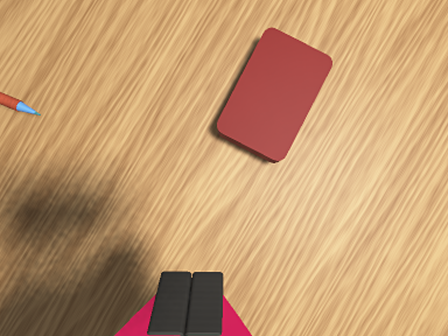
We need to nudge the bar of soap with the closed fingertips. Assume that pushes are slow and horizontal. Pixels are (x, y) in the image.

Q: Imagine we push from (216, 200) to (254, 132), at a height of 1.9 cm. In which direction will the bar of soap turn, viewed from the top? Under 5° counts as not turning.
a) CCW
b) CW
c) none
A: c

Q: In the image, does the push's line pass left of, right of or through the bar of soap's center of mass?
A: Through it

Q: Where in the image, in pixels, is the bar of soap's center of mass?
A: (272, 97)

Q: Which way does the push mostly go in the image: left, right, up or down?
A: up
